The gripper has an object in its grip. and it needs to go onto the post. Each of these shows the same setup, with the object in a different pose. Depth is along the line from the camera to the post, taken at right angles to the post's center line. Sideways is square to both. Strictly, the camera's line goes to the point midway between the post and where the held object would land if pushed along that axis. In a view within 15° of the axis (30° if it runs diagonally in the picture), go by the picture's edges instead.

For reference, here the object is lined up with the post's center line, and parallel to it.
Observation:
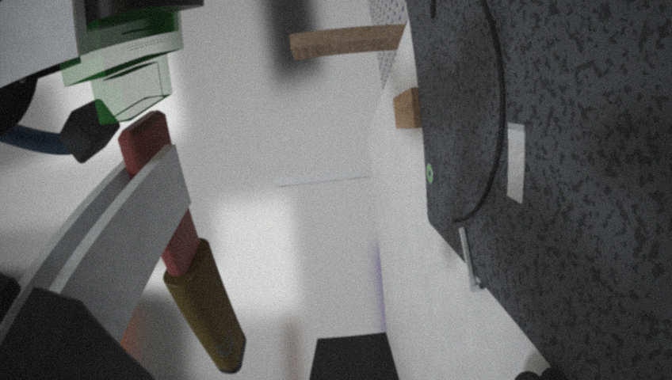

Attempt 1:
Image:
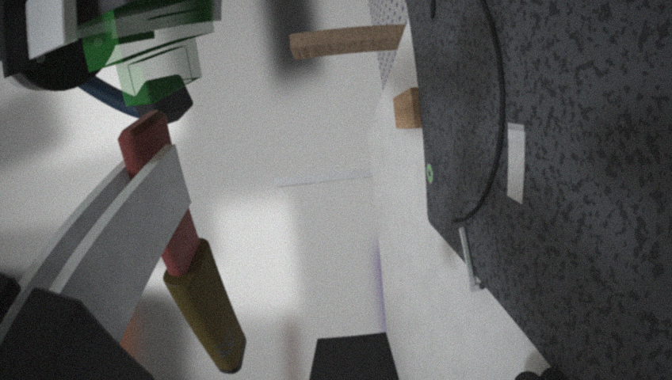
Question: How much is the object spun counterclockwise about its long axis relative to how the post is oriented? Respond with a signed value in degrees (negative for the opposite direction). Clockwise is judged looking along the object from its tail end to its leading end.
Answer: -12
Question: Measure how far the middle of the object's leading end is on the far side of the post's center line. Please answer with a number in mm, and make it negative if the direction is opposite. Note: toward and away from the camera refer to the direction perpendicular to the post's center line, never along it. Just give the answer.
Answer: +2.1
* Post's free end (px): [141, 119]
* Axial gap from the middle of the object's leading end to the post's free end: 6.7 mm

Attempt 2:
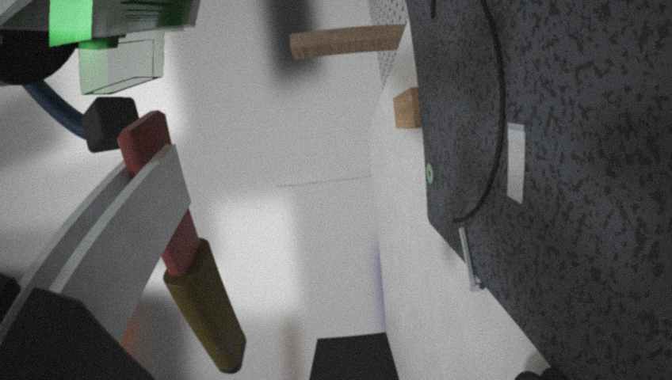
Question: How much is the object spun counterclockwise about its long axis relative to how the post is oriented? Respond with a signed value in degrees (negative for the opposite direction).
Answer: -2
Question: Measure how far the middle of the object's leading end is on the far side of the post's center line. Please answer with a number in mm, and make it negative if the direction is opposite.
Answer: -4.4
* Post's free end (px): [141, 119]
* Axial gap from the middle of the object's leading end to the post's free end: 12.7 mm

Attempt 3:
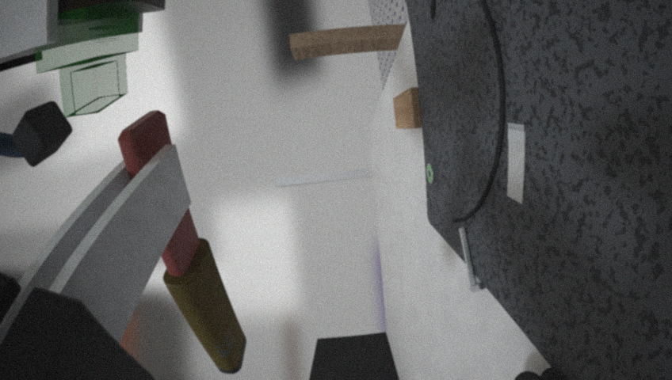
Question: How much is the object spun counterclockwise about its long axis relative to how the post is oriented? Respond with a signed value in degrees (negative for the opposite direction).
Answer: +17
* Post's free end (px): [141, 119]
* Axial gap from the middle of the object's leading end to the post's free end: 8.2 mm

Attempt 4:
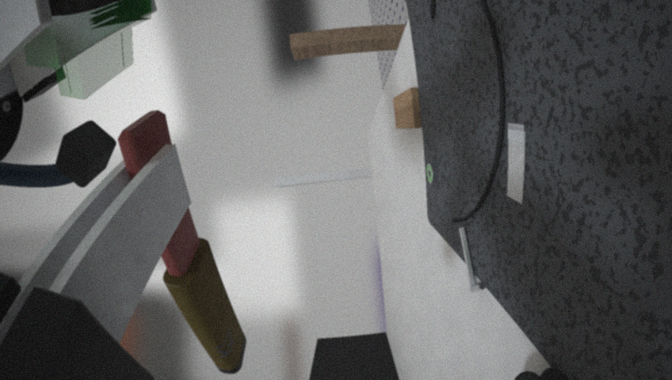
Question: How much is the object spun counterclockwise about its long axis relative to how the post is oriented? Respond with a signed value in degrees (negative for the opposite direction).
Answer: -3
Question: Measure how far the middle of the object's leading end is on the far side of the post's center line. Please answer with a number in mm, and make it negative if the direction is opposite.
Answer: +9.9
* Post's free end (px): [141, 119]
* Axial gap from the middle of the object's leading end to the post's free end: 15.5 mm

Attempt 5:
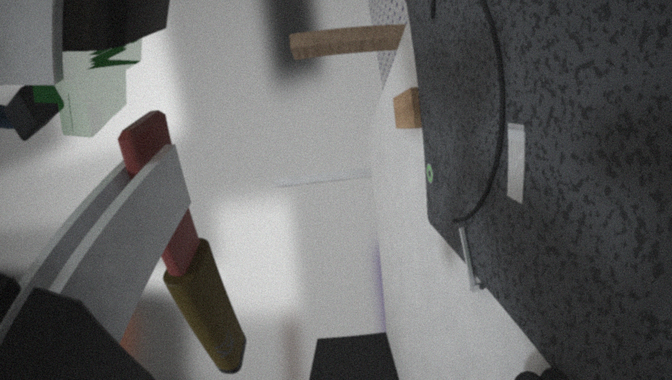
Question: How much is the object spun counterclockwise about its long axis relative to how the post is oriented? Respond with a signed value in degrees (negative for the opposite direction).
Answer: +9
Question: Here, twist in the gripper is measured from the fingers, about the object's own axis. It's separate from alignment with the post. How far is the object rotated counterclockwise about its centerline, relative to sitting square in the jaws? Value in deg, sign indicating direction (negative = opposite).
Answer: 0
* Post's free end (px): [141, 119]
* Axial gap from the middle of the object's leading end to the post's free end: 3.0 mm

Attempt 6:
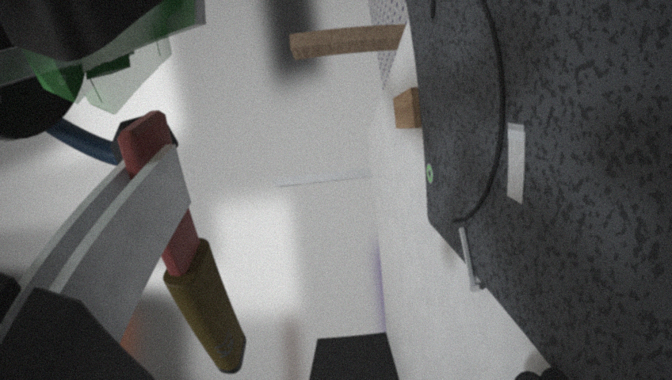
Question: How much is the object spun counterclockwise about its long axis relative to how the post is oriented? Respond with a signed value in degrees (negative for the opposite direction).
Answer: -15
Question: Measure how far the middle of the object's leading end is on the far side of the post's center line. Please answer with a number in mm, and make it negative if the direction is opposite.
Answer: -4.6
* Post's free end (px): [141, 119]
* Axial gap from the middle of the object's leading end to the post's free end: 14.2 mm

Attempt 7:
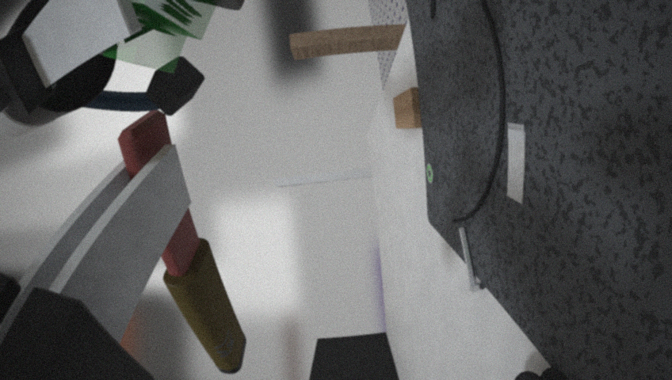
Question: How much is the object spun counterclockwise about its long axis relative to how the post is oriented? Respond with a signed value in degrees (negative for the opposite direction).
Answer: +2
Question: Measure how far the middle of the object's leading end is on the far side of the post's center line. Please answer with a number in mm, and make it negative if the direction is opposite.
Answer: +0.2
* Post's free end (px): [141, 119]
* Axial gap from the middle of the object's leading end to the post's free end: 16.6 mm
